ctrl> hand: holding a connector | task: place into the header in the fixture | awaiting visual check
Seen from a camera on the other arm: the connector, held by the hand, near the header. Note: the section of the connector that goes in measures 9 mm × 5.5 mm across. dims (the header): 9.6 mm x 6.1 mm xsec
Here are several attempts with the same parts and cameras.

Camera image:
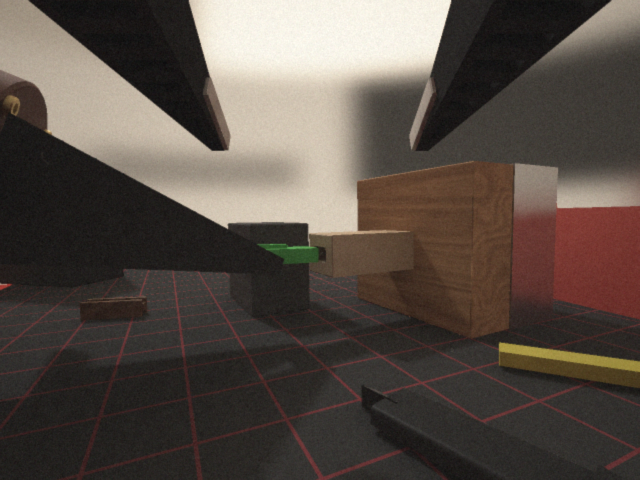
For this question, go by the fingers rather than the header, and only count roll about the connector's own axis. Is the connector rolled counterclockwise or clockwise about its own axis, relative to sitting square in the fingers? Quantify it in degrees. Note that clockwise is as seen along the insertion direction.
0 degrees
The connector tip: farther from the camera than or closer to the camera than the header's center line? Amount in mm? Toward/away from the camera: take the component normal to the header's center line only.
Farther, 1.8 mm
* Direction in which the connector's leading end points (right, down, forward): [0.87, -0.02, 0.49]

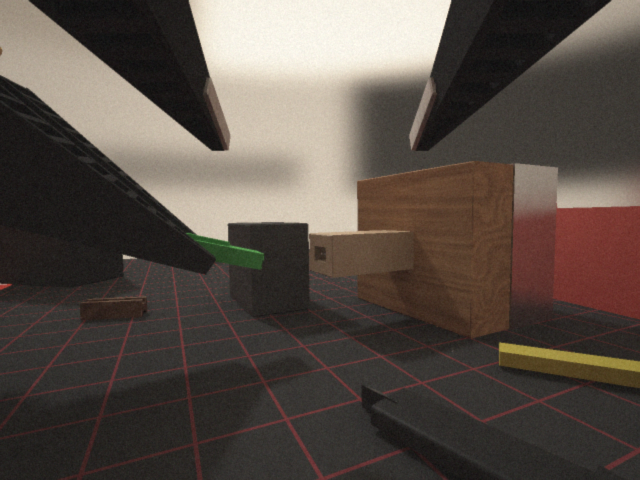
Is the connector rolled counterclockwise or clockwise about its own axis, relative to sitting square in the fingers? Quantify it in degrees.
Counterclockwise, 7 degrees
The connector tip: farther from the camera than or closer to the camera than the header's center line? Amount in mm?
Closer, 1.2 mm
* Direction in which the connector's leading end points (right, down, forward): [0.87, 0.21, 0.44]

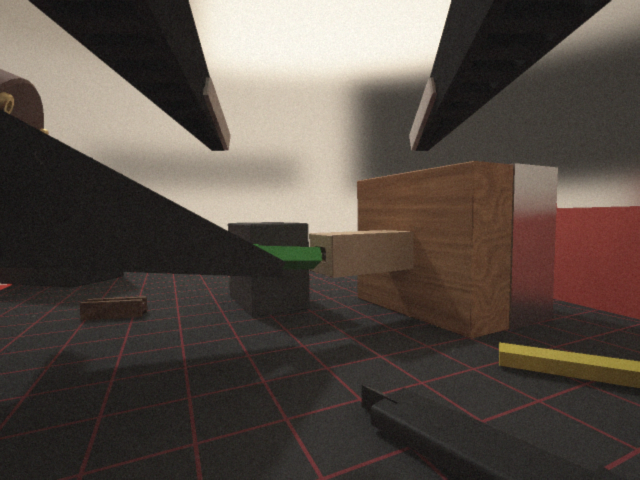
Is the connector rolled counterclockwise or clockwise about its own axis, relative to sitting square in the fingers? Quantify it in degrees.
Counterclockwise, 29 degrees
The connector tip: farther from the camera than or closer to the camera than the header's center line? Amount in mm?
Closer, 2.1 mm
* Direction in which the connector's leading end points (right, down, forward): [0.90, 0.03, 0.43]

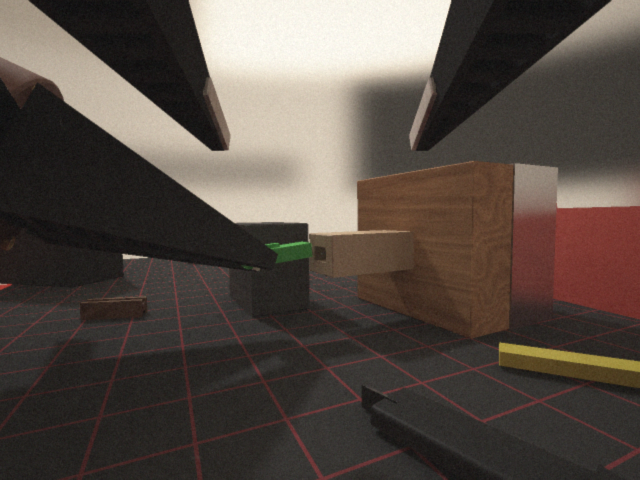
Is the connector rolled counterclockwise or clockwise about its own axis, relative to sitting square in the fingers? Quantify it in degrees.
Clockwise, 9 degrees
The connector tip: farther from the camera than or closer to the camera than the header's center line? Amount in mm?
Farther, 4.0 mm
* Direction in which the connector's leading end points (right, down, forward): [0.90, -0.14, 0.42]

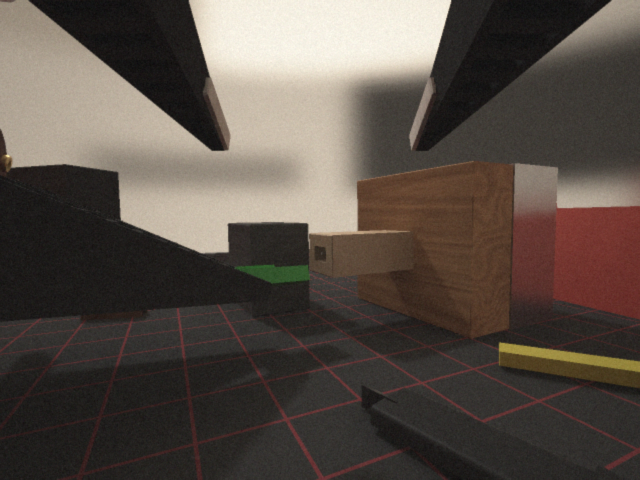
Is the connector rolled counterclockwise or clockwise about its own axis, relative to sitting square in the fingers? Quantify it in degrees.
Counterclockwise, 18 degrees
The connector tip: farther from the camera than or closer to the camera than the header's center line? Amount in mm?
Closer, 2.2 mm
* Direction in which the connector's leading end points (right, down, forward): [0.84, -0.01, 0.54]

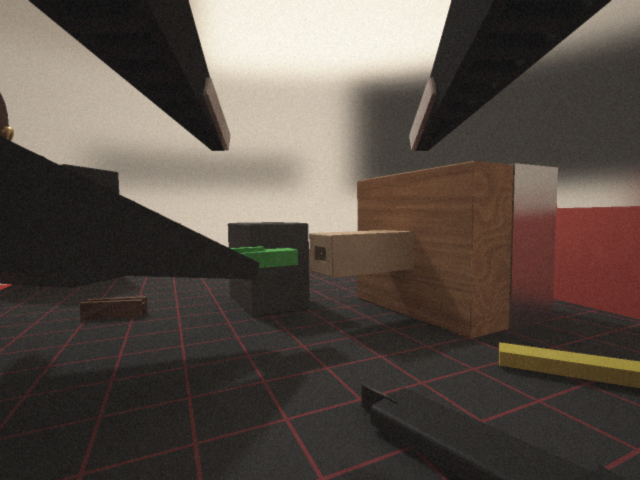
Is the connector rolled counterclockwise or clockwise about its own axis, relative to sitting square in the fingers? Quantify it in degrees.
0 degrees
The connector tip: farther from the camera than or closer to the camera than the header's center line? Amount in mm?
0.0 mm
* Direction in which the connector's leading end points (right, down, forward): [0.88, -0.04, 0.47]

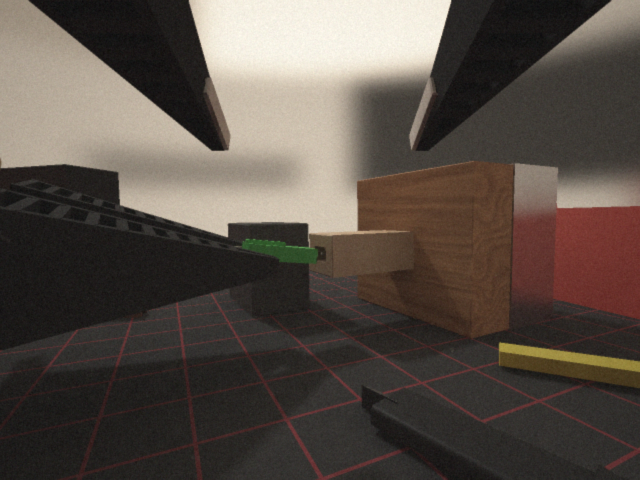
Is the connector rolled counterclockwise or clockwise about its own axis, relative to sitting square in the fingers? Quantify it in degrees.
Counterclockwise, 8 degrees
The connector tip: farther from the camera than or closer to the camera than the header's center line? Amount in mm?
Closer, 2.2 mm
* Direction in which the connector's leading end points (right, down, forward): [0.90, 0.08, 0.42]

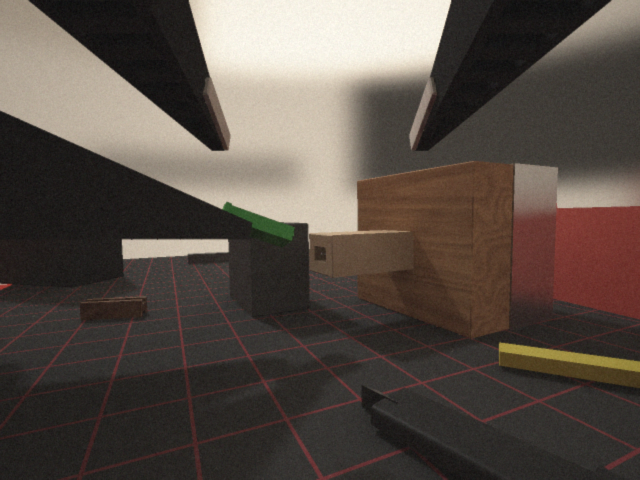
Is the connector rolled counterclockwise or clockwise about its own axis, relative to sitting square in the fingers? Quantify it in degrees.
Counterclockwise, 19 degrees
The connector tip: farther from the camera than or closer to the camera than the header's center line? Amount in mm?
Closer, 0.5 mm
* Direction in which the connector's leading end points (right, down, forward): [0.88, 0.31, 0.36]
